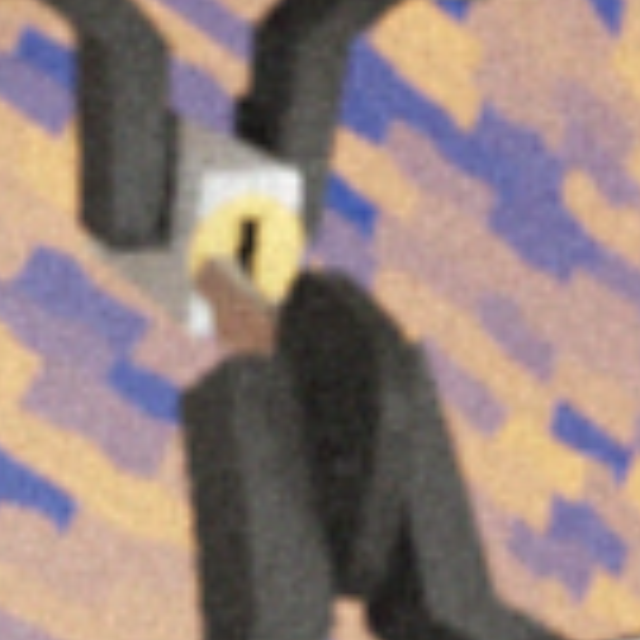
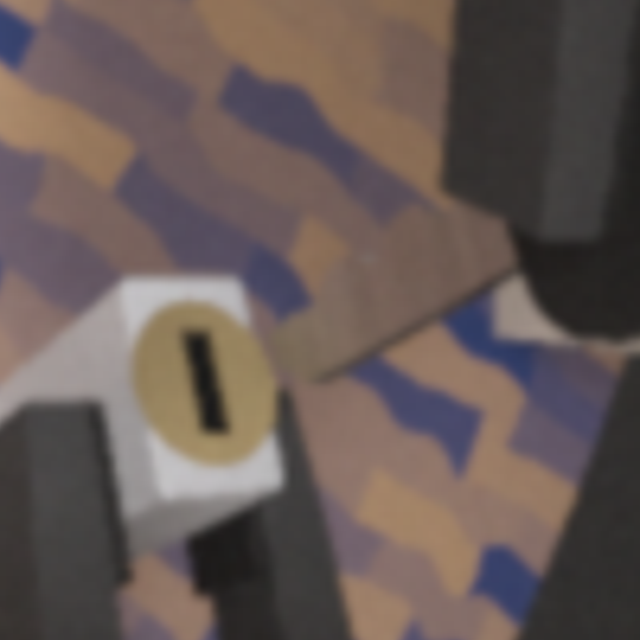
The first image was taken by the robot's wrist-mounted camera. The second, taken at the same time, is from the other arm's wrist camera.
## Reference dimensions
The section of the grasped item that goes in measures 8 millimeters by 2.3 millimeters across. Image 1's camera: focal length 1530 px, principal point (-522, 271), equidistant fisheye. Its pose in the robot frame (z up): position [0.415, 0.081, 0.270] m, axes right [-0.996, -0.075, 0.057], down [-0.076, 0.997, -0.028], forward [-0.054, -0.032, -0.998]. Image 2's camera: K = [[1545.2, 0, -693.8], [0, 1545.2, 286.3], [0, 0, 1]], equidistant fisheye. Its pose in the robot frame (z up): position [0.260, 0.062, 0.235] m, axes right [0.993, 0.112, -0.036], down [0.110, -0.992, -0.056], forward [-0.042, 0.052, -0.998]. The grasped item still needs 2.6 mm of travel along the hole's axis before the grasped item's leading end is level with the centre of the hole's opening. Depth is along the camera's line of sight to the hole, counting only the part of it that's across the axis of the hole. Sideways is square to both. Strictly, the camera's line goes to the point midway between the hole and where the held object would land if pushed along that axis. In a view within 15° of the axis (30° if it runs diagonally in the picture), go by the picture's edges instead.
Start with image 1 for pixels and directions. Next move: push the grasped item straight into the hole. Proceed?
No. Swing the grasped item's tail end 6 degrees up in the image and 8 degrees away from the camera, pivoting on its leading end. Shift the grasped item 4.6 mm up in the image and 4.7 mm away from the camera. Then push it straight in.
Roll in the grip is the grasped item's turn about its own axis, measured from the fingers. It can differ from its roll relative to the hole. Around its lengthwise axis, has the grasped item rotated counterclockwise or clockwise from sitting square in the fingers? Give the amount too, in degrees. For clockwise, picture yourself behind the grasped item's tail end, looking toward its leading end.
0 degrees
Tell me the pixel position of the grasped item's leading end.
(204, 279)
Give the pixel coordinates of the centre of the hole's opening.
(246, 254)
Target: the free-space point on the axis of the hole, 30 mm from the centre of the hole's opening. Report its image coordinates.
(397, 355)
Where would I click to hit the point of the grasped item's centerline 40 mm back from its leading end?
(341, 445)
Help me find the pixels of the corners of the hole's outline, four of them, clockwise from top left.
(238, 216), (262, 215), (253, 292), (230, 294)
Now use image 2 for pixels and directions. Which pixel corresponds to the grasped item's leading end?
(281, 349)
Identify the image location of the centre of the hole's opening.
(205, 382)
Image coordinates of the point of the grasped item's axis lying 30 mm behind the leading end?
(559, 178)
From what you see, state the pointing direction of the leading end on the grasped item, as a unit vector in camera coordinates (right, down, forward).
[-0.18, 0.40, 0.90]
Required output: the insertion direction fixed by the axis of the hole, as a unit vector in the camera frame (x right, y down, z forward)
[0.00, 0.39, 0.92]
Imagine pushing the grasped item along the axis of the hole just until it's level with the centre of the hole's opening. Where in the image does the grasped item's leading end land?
(264, 360)
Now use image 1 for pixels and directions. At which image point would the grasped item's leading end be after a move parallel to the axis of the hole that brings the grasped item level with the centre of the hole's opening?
(193, 271)
